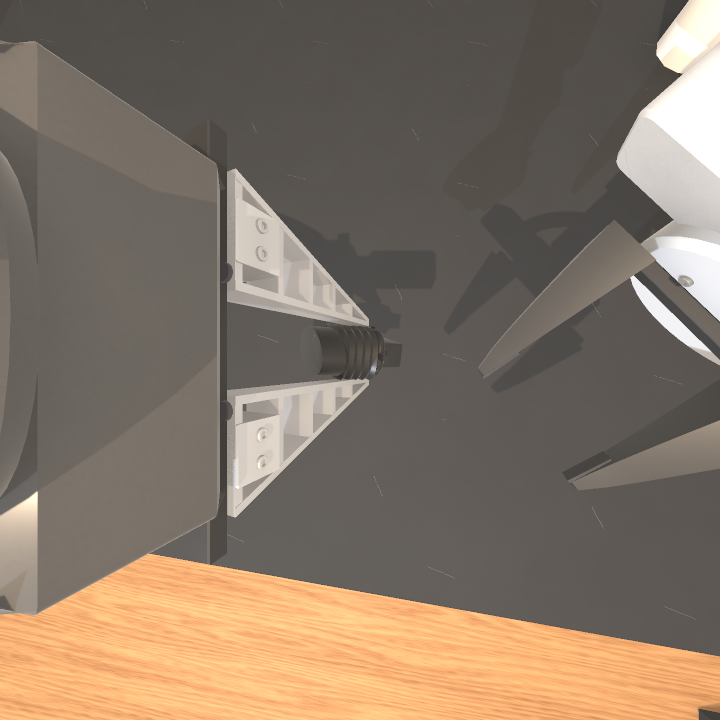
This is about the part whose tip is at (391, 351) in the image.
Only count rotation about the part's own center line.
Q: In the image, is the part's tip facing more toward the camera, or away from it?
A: Away

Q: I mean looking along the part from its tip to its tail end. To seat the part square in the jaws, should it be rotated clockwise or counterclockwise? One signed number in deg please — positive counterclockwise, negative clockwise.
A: -13

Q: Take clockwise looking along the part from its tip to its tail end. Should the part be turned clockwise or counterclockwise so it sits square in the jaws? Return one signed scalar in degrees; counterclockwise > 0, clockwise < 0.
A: -13
